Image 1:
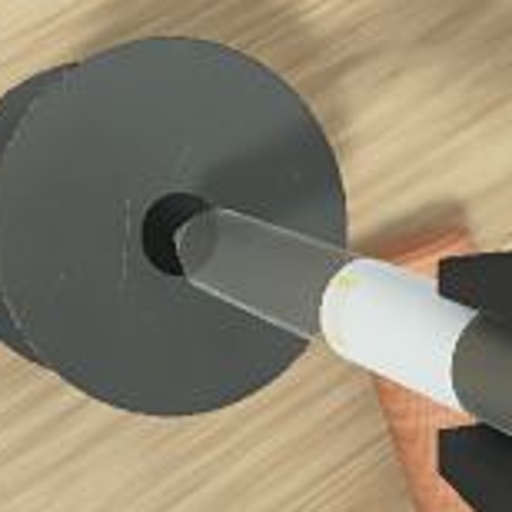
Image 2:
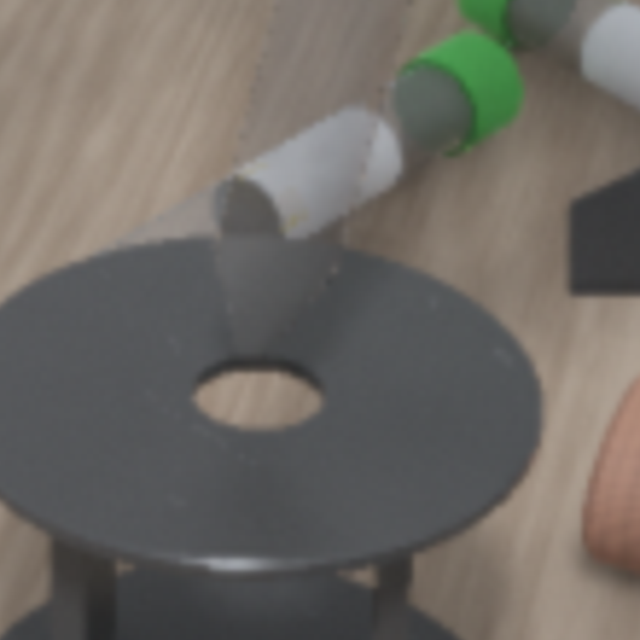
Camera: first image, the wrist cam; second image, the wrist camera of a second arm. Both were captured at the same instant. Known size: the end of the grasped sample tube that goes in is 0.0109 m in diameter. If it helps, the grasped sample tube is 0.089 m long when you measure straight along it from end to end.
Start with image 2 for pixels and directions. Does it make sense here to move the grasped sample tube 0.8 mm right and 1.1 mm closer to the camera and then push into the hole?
No. That move goes the wrong way. Swing the grasped sample tube's rear end 11° left, pivoting on its tip. Shift the grasped sample tube 0.8 mm right and 1.1 mm farther from the camera. Then push it straight in.
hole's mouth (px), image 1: (180, 234)
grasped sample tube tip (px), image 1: (183, 236)
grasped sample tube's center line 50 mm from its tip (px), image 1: (398, 323)
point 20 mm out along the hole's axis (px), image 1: (231, 240)
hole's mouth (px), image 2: (258, 391)
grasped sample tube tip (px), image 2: (250, 349)
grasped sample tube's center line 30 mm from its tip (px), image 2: (328, 56)
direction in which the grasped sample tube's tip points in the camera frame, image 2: [-0.14, 0.83, 0.54]
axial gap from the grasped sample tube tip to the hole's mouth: 5.2 mm
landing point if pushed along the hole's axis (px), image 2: (249, 397)
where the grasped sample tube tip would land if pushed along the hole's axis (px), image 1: (171, 234)
